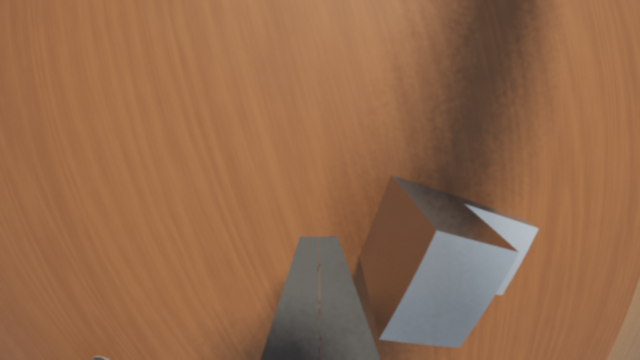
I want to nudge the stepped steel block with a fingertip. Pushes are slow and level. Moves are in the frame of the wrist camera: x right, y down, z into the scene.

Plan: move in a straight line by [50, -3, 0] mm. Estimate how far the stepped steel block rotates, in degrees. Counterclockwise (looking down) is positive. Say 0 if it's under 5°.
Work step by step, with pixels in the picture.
The push goes from [318, 246] to [438, 236].
In the picture, it goes mostly right.
The center of mass is at [442, 254]. Projected to the push's height, it's at [460, 280].
The push's line passes above the center of mass.
Pushing right, above the center of mass, turns it clockwise.
Answer: -11

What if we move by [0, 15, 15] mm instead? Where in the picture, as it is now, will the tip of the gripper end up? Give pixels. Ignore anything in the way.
[318, 271]

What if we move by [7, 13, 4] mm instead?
[334, 274]

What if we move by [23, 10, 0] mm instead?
[374, 269]
